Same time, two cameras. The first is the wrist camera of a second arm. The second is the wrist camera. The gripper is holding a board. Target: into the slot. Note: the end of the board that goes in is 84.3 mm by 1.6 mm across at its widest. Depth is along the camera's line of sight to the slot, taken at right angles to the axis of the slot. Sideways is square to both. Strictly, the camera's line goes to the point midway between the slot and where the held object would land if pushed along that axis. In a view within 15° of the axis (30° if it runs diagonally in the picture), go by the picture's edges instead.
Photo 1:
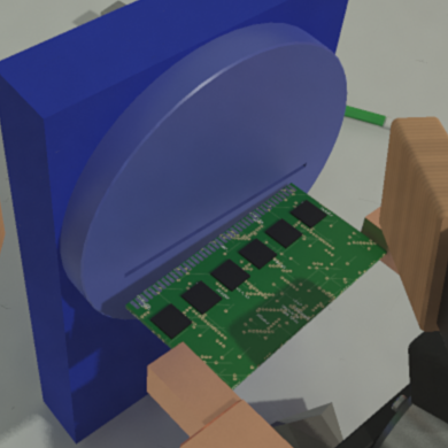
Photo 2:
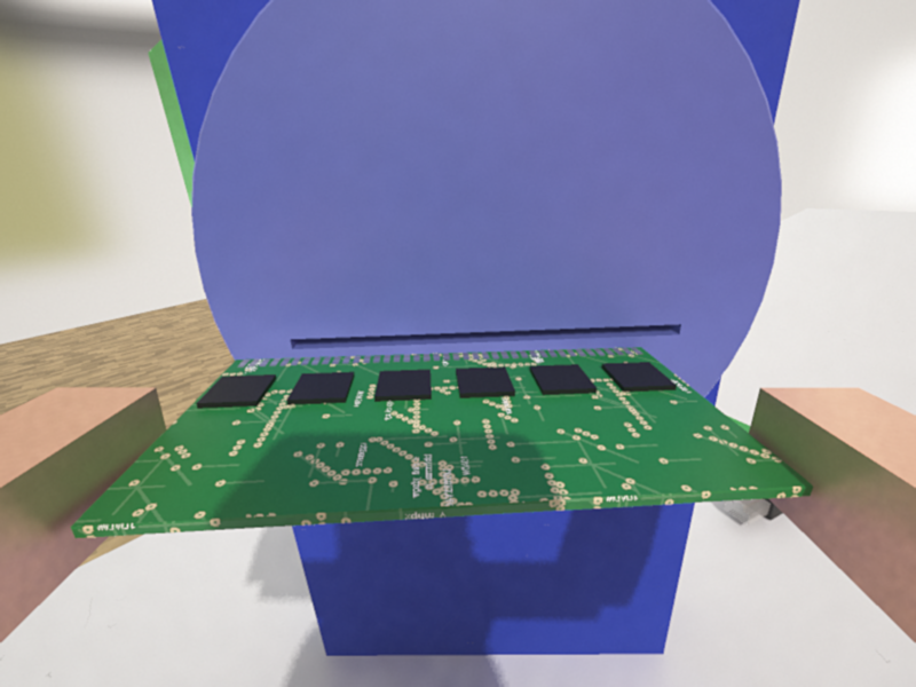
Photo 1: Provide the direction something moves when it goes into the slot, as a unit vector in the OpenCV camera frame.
[-0.63, -0.62, 0.47]
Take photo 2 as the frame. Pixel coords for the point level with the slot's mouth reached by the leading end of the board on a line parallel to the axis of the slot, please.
(446, 345)
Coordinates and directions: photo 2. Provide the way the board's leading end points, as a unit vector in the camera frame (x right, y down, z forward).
[-0.08, -0.37, 0.93]
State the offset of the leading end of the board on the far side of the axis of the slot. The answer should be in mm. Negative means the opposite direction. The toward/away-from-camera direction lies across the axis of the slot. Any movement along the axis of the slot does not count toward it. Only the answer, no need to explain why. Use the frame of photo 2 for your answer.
2.3
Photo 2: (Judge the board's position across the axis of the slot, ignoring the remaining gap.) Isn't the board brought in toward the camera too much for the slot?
No
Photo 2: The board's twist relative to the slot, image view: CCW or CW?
CW
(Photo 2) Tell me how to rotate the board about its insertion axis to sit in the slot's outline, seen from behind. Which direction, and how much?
Counterclockwise, 3 degrees
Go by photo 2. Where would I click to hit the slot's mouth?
(481, 337)
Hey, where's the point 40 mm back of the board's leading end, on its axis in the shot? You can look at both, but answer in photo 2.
(461, 484)
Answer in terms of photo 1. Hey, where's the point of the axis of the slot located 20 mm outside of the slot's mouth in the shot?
(258, 253)
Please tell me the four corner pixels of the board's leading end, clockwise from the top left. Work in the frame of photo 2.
(246, 358), (631, 346), (630, 353), (247, 366)
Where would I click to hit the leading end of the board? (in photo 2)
(445, 356)
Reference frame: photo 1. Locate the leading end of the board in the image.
(214, 240)
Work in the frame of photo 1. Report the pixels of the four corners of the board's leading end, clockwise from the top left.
(129, 301), (287, 184), (287, 187), (129, 304)
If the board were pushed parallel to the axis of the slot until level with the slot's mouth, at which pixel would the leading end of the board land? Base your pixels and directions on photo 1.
(203, 230)
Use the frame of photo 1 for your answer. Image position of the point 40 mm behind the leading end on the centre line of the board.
(301, 309)
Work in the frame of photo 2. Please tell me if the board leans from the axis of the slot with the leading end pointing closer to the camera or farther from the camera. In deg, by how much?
farther, 2 deg
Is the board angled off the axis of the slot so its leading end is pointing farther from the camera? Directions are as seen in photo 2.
yes
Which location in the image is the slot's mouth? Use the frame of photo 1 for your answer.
(220, 216)
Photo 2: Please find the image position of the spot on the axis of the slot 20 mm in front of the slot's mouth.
(484, 380)
